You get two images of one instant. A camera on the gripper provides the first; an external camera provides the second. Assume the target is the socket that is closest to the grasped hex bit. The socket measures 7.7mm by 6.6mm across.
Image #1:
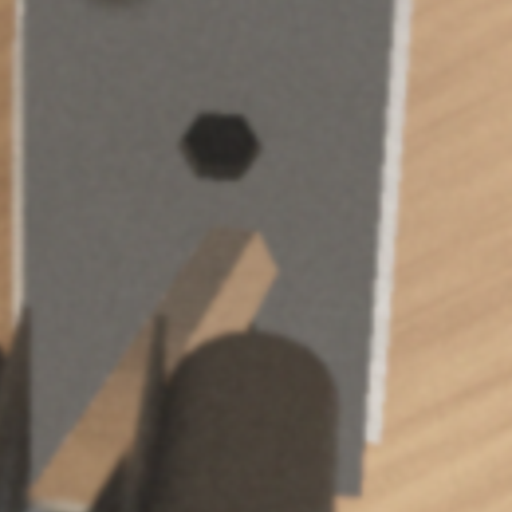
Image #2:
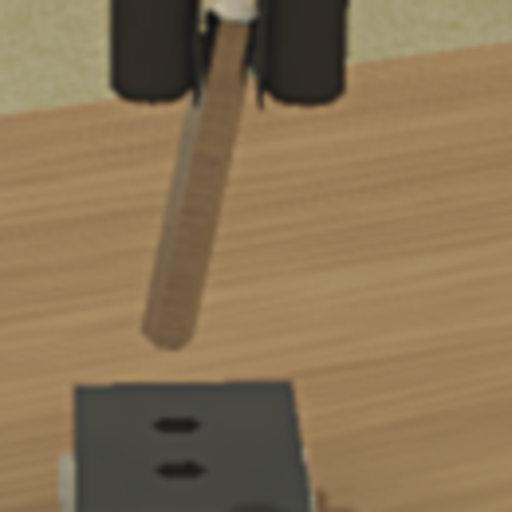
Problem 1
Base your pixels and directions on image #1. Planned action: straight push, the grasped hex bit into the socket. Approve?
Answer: No. Swing the grasped hex bit's tail end 10.8° right and 11.0° to the far side, pivoting on its tip. Shift the grasped hex bit 1.9 mm left. Then push it straight in.
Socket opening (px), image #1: [219, 147]
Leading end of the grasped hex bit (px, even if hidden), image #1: [233, 264]
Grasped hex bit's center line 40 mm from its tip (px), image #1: [99, 481]
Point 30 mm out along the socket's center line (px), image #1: [203, 340]
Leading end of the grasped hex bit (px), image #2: [165, 339]
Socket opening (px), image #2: [180, 470]
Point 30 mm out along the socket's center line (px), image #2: [179, 261]
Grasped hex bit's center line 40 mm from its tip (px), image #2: [220, 77]
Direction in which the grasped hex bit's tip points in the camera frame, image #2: [-0.18, 0.83, 0.53]
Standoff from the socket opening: 19.0 mm
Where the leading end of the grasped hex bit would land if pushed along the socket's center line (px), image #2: [167, 470]
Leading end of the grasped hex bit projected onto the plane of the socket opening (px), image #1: [241, 148]

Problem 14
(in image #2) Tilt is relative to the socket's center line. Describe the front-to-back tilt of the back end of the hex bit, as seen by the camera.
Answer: Leaning toward the camera

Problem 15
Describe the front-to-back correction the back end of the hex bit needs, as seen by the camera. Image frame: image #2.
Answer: Leaning away from the camera

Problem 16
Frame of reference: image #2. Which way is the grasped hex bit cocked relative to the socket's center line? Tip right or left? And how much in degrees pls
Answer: Left, 10.8°

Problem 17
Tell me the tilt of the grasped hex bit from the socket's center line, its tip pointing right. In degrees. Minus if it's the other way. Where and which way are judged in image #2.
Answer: -10.8
